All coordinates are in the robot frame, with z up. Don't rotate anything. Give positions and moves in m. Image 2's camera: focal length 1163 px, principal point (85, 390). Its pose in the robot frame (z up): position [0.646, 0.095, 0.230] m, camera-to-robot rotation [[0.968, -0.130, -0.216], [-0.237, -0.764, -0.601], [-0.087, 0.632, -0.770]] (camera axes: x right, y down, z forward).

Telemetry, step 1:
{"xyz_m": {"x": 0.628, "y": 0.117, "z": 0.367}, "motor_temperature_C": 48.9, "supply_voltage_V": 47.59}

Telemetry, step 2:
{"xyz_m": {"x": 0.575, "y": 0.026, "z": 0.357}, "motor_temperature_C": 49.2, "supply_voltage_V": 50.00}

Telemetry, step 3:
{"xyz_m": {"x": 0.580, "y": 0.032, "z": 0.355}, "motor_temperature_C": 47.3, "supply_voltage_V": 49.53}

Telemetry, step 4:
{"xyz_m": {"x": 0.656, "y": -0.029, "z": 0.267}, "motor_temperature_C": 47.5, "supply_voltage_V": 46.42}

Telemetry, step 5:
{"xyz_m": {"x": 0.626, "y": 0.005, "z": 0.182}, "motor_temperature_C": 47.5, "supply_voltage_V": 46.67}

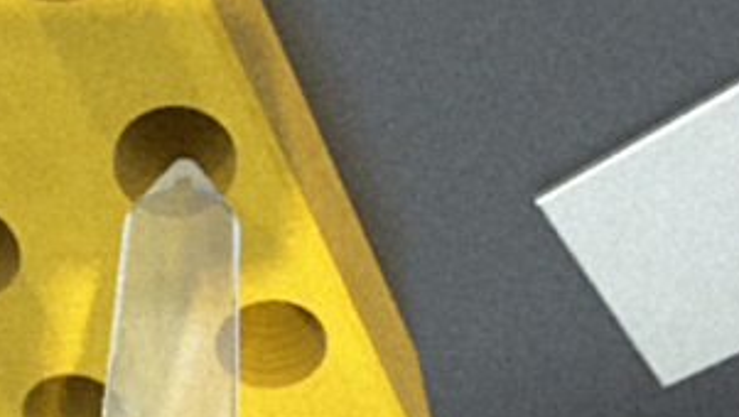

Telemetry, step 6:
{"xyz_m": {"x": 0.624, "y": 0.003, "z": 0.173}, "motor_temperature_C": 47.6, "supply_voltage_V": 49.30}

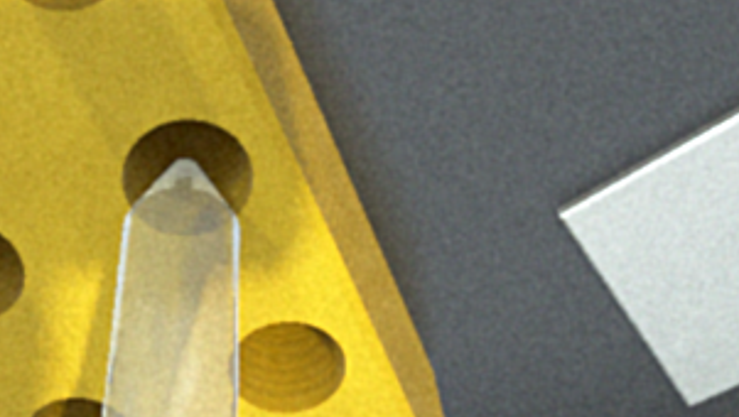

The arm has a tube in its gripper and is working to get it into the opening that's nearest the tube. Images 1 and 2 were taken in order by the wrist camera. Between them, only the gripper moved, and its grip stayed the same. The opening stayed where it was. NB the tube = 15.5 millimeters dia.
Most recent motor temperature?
47.6 C

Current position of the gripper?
{"x": 0.624, "y": 0.003, "z": 0.173}

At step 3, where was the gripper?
{"x": 0.580, "y": 0.032, "z": 0.355}
